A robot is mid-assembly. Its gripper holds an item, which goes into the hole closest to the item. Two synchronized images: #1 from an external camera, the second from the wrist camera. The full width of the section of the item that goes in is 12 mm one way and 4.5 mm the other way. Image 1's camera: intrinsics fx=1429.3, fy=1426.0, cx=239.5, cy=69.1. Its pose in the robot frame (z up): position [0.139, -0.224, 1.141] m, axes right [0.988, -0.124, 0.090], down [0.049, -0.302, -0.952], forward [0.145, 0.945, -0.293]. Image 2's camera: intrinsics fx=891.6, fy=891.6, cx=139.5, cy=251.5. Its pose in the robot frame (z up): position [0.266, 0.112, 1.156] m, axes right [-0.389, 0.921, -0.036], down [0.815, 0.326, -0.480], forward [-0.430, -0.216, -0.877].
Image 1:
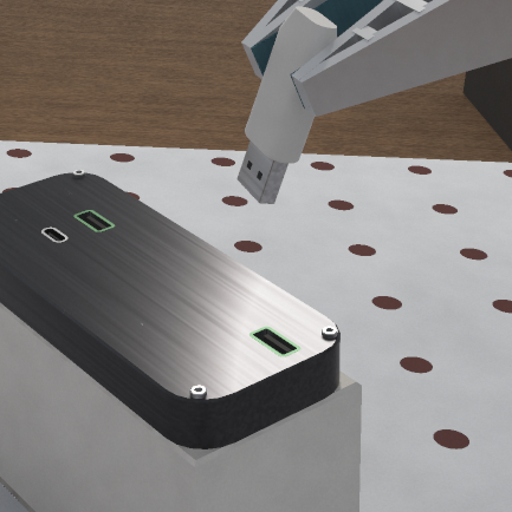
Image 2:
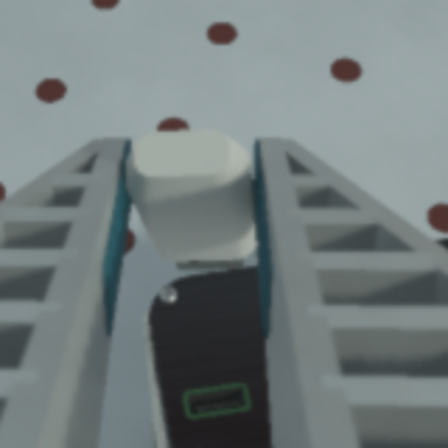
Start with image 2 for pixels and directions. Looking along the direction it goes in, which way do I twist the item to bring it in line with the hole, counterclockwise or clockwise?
Twist it 10.7° counterclockwise.

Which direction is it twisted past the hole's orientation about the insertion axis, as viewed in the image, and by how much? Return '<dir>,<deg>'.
clockwise,10.7

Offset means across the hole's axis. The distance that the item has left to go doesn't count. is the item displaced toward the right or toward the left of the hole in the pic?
toward the left

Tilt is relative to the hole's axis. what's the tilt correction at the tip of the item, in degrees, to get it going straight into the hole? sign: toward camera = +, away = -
+18.2°

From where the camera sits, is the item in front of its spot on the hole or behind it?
behind

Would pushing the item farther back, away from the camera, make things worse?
Yes

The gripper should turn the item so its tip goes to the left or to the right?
So the tip goes to the left.

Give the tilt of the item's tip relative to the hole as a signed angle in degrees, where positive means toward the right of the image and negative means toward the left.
+5.0°
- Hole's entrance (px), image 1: (274, 341)
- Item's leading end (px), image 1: (255, 192)
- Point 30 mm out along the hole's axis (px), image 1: (274, 236)
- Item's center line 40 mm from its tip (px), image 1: (308, 39)
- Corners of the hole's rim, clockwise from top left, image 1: (252, 334), (266, 328), (297, 348), (282, 355)
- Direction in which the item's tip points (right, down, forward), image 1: [-0.30, 0.91, 0.30]
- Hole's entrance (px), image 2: (216, 400)
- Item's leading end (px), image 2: (211, 258)
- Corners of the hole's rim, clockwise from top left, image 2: (186, 394), (242, 386), (247, 406), (190, 415)
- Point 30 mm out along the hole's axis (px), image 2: (219, 328)
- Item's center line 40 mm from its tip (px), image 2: (186, 170)
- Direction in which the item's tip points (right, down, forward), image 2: [0.16, 0.31, 0.94]
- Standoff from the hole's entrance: 44 mm
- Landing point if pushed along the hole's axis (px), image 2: (209, 376)
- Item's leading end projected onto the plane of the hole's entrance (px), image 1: (257, 350)

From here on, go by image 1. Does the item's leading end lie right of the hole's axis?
No

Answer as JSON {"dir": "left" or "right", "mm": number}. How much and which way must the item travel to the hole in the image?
{"dir": "right", "mm": 4}
